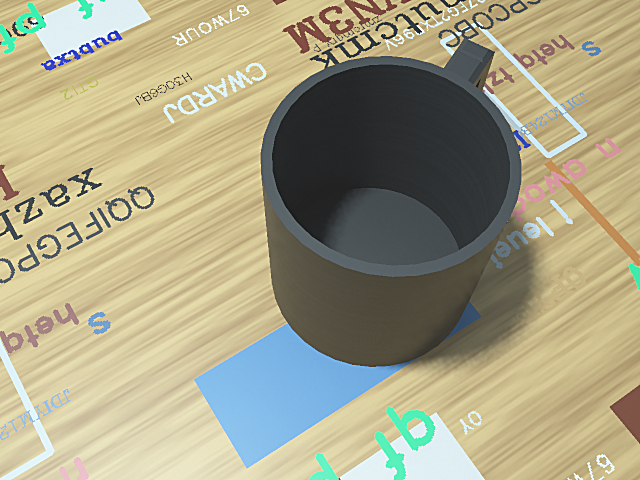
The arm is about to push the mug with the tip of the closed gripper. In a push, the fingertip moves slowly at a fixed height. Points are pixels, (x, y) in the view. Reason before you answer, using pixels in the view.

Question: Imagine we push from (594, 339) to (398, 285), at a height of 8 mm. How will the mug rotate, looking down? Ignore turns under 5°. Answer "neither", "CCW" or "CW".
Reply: Center of mass: (386, 218)
Looking along the push, its line passes 12 mm left of the center of mass.
Pushing on the left turns it clockwise.
Answer: CW
